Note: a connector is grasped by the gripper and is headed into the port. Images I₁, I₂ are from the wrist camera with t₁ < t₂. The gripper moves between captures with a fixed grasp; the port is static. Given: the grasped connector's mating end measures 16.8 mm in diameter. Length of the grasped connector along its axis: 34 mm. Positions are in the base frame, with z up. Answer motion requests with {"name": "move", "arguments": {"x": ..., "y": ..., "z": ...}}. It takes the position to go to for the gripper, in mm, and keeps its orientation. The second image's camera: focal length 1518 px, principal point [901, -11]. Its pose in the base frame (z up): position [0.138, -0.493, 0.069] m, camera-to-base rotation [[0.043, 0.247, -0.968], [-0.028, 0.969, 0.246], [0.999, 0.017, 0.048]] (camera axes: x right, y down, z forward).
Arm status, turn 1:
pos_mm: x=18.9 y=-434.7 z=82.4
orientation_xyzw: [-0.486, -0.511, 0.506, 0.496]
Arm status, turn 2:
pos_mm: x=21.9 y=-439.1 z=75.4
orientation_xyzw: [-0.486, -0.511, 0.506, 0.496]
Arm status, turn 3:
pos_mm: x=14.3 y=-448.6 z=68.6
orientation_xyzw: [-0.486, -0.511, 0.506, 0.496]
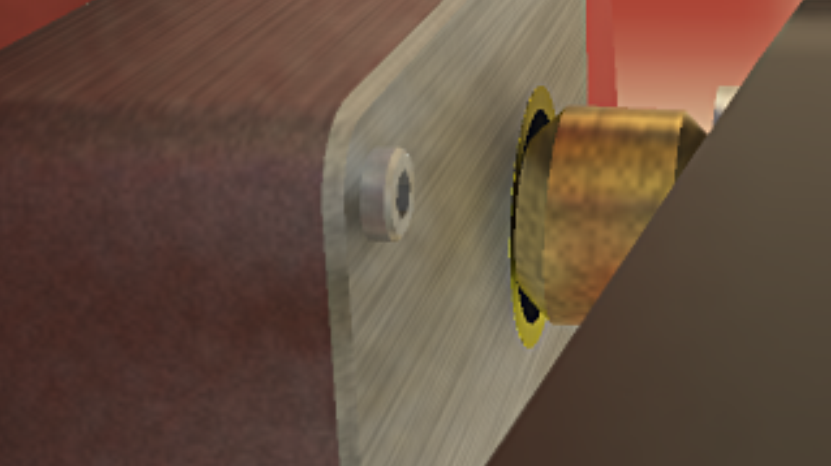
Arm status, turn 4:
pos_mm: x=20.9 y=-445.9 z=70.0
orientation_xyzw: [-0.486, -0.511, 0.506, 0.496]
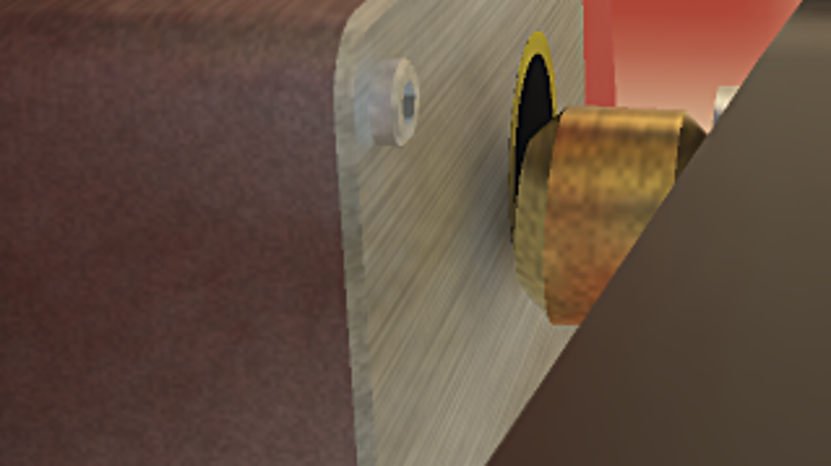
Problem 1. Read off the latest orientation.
[-0.486, -0.511, 0.506, 0.496]
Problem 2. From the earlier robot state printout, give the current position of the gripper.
x=20.9 y=-445.9 z=70.0
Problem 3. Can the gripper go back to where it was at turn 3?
{"name": "move", "arguments": {"x": 14.3, "y": -448.6, "z": 68.6}}
